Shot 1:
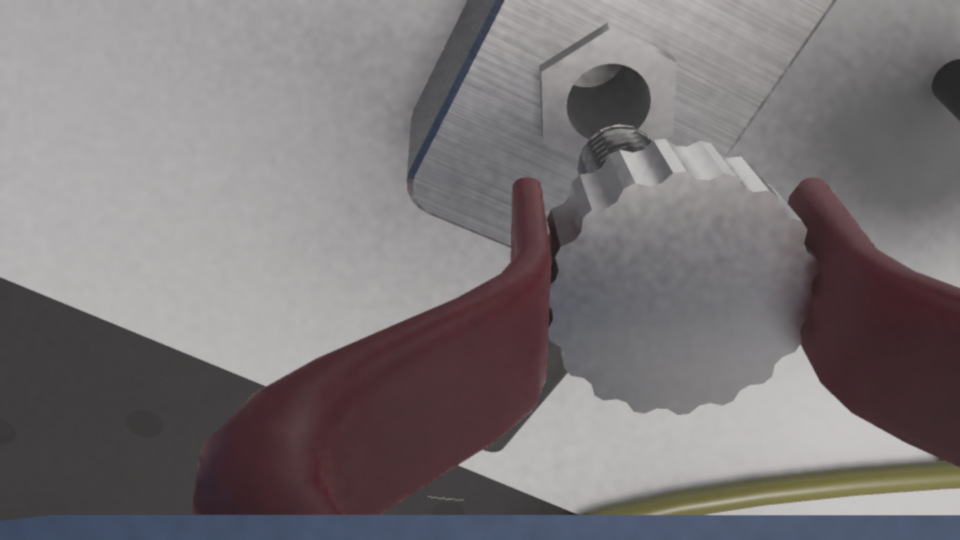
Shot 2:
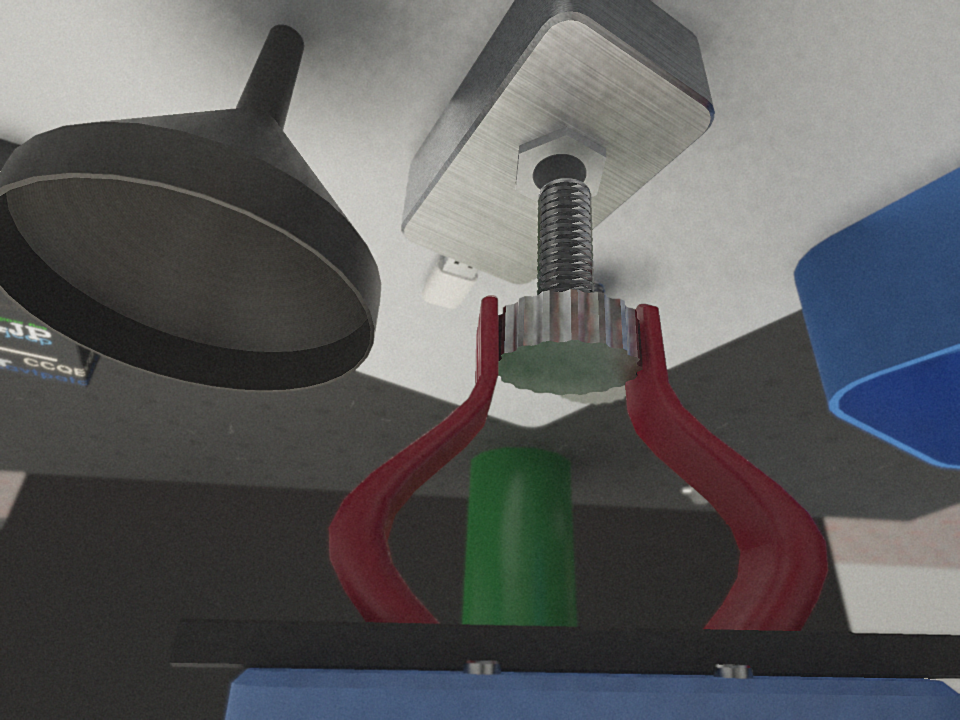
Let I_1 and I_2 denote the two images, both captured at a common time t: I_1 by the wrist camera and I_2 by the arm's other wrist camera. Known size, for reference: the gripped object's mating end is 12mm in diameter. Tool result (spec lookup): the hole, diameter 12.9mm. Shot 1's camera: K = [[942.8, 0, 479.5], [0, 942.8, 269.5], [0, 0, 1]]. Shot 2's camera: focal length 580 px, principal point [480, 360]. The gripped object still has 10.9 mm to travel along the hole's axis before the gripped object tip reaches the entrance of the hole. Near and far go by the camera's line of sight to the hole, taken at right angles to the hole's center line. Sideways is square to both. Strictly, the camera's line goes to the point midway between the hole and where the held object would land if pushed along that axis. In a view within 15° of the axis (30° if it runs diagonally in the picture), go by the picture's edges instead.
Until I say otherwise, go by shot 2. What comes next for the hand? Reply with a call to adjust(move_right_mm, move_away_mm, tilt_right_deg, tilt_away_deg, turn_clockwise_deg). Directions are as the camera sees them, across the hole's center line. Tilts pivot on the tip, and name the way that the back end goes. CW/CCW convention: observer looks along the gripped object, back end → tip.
adjust(-1.0, 4.4, 1, -7, 0)
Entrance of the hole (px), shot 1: [608, 104]
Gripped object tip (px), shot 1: [617, 163]
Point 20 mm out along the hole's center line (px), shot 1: [630, 162]
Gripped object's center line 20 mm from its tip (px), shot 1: [642, 216]
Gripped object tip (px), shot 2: [564, 194]
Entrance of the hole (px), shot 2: [559, 175]
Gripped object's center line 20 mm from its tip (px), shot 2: [565, 271]
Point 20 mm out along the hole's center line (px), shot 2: [561, 239]
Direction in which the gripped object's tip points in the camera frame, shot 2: [0.05, -0.92, 0.39]
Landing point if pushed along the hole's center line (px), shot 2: [563, 160]
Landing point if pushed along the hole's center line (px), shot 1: [606, 131]
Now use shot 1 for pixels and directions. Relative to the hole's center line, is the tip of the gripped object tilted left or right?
Left
